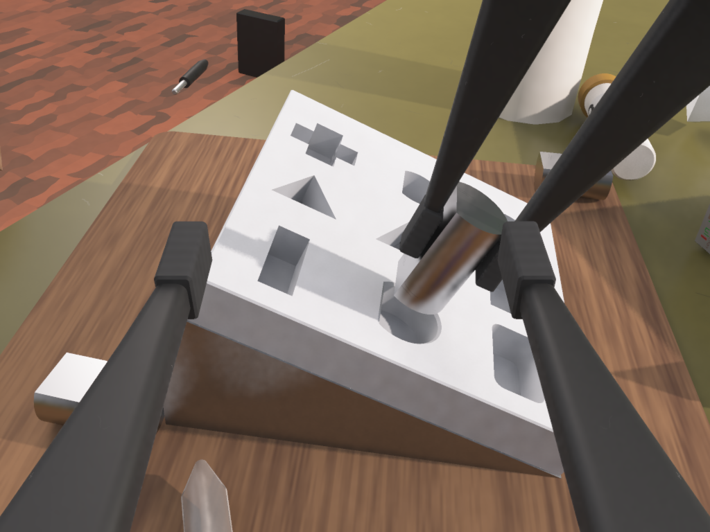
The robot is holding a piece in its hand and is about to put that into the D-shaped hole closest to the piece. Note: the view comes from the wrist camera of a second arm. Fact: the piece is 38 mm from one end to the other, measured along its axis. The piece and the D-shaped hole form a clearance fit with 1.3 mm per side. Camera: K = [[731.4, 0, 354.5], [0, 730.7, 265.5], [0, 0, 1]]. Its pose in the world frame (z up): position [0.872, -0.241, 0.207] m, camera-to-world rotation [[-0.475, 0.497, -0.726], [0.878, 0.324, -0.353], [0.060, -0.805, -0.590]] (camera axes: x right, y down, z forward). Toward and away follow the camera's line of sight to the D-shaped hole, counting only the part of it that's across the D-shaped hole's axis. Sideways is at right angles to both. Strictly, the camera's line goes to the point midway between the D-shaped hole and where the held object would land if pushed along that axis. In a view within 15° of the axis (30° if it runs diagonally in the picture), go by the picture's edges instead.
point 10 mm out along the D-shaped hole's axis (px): (417, 292)

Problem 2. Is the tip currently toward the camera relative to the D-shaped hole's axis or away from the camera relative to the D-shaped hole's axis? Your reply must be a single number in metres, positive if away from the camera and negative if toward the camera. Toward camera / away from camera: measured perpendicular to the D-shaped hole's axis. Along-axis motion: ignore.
0.002

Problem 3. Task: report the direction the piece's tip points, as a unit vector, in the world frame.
[0.17, -0.39, -0.91]
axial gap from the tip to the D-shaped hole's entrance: 0.010 m

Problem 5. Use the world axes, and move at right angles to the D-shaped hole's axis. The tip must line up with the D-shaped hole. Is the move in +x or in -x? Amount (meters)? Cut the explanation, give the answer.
+x, 0.002 m

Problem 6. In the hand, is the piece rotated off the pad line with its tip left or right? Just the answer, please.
left
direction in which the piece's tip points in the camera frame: [-0.48, 0.69, 0.55]
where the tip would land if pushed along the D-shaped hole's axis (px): (401, 306)

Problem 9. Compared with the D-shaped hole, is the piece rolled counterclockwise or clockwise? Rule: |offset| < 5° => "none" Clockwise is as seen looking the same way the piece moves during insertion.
none
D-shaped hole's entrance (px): (404, 311)

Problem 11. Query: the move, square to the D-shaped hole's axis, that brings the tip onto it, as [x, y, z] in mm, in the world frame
[1.6, 2.2, -0.6]
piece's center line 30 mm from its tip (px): (462, 224)

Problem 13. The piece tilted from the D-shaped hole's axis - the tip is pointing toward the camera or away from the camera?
toward

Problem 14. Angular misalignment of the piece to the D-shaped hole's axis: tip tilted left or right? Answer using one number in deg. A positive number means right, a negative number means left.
-3

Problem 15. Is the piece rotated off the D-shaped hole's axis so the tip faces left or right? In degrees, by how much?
left, 3°
